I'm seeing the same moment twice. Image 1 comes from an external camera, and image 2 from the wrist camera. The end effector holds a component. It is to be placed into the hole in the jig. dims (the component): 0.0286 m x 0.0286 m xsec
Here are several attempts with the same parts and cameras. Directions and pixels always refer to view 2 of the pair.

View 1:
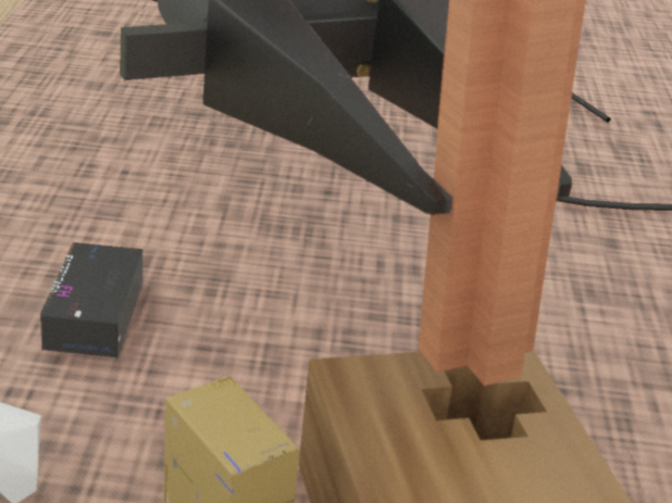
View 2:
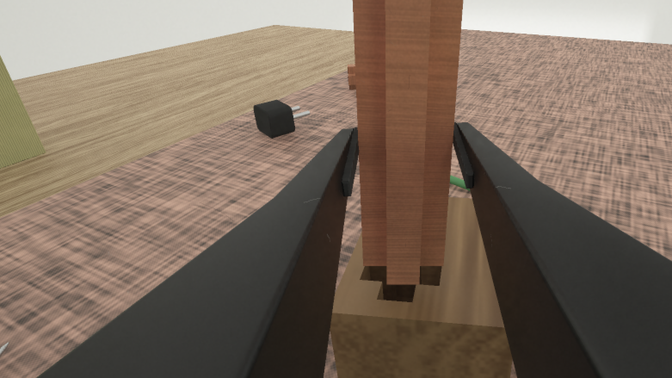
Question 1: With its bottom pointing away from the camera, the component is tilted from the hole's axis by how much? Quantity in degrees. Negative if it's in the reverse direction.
0.7

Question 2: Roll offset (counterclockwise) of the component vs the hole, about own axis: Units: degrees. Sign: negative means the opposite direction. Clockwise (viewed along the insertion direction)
9.2

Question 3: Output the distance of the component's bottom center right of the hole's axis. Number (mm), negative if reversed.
0.9

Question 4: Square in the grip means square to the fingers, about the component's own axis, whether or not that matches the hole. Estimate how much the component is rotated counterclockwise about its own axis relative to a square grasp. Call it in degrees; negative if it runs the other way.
-2.0

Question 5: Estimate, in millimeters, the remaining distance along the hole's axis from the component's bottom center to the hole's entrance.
12.2 mm

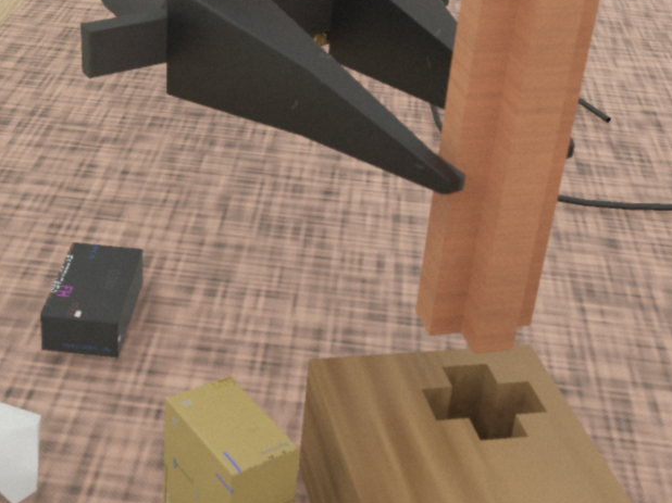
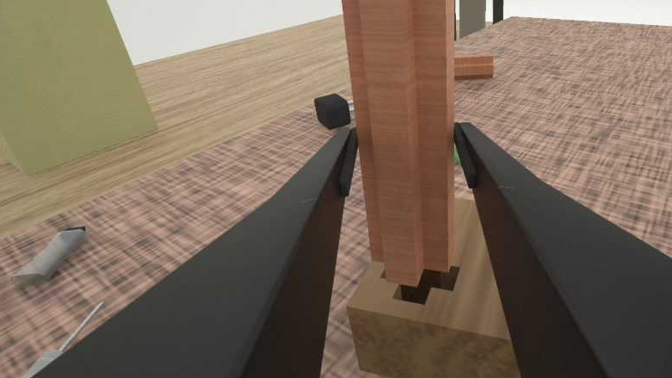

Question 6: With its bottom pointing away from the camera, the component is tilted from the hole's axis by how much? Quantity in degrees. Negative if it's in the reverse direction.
-1.8

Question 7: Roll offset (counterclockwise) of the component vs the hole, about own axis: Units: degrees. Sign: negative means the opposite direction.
2.2

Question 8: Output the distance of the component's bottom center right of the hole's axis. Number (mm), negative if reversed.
-2.1

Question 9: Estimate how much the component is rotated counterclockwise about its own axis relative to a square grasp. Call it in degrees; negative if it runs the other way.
-18.7

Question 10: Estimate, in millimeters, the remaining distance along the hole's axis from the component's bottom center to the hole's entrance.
18.6 mm

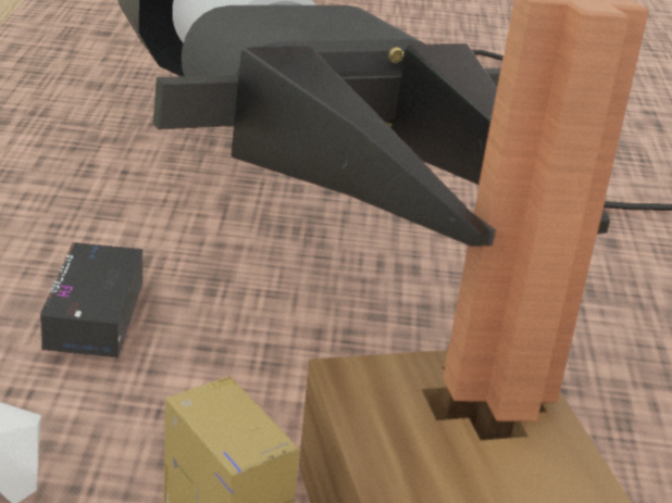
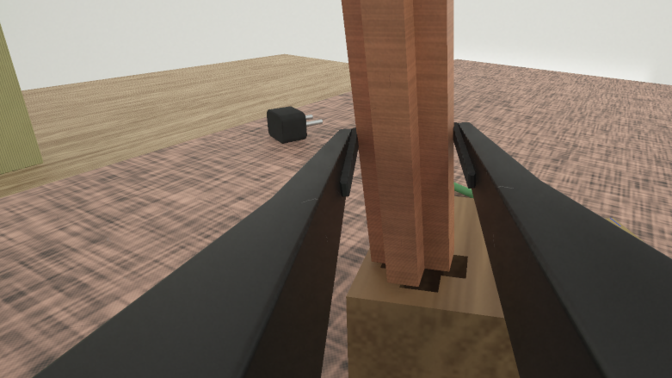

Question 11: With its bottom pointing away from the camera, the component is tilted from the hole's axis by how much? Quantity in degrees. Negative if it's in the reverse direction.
5.1

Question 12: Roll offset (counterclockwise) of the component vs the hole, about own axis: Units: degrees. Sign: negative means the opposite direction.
-4.2

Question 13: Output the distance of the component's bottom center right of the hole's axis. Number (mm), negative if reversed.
-4.5

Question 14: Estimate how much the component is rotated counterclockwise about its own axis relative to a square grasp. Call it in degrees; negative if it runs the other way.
-16.7

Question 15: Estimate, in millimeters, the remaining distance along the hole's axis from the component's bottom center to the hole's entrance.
1.8 mm

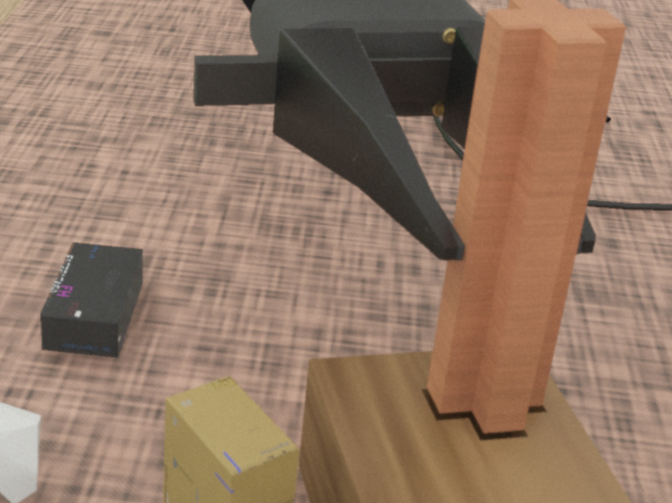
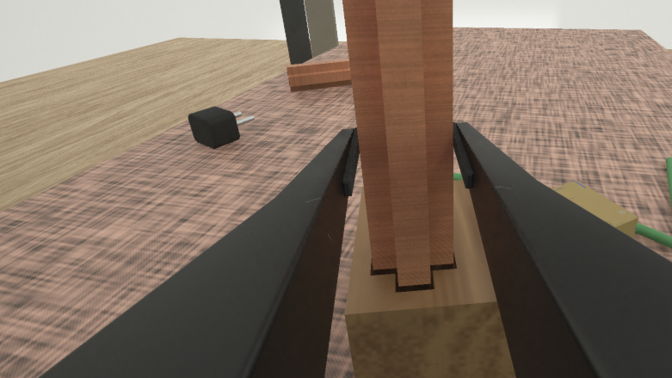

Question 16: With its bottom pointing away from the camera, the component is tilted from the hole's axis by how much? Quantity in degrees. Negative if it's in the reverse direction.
0.0

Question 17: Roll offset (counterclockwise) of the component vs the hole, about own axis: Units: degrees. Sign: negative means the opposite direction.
0.0

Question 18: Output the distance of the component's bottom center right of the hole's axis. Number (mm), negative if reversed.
0.0

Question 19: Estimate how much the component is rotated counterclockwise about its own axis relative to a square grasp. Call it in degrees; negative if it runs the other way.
0.0

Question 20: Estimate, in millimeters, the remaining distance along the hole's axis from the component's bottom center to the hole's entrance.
0.8 mm

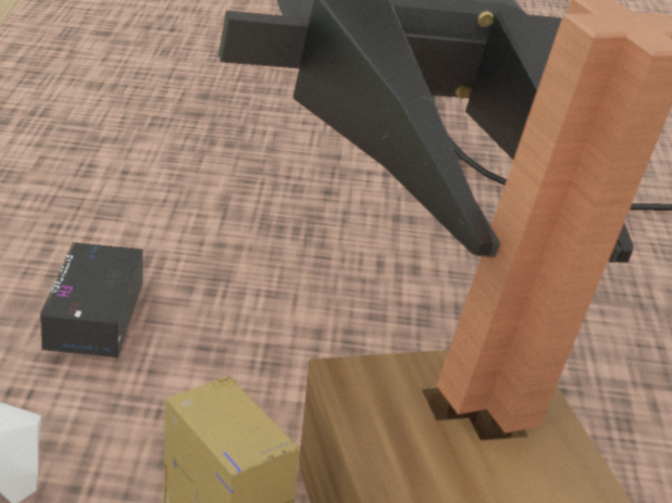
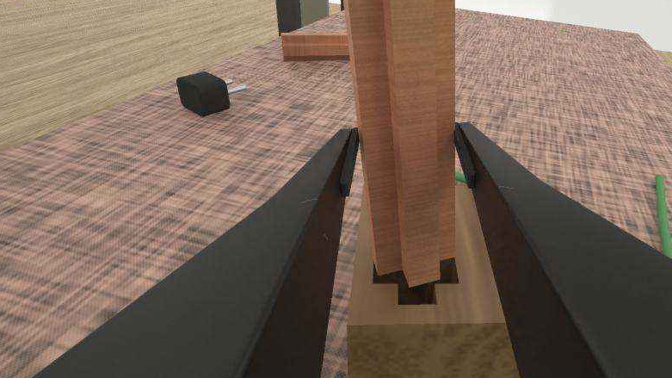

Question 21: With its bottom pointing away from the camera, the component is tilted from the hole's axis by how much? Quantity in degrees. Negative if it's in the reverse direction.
-3.5

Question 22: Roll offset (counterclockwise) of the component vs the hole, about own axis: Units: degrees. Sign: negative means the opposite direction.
13.1

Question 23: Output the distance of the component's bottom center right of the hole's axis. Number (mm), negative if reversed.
-1.1

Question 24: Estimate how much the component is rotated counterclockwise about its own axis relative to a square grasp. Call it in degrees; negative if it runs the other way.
13.1

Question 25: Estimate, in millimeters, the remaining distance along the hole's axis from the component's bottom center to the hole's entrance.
3.9 mm

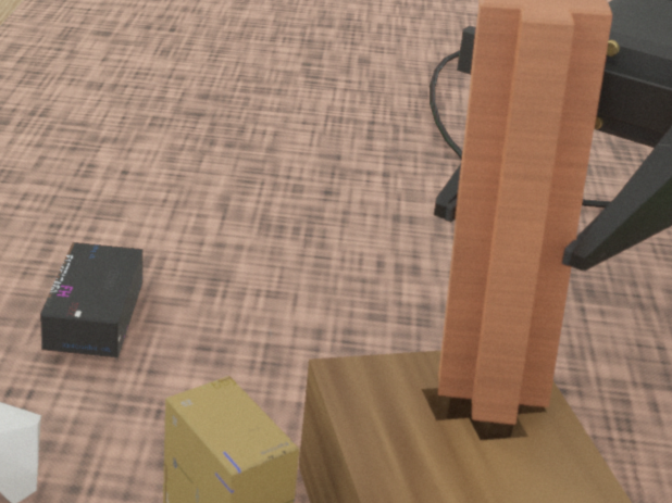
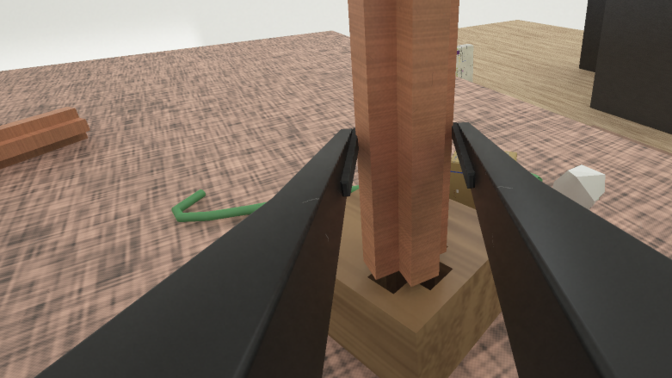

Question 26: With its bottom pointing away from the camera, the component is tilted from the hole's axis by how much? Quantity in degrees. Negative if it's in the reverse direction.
0.4

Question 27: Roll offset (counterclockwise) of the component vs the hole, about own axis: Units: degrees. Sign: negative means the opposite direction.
-19.6

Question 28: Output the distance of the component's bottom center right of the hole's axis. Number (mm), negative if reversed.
-1.4

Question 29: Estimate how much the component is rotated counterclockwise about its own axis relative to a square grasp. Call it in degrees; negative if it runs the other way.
26.6

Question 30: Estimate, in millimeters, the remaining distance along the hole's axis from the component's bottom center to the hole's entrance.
3.1 mm
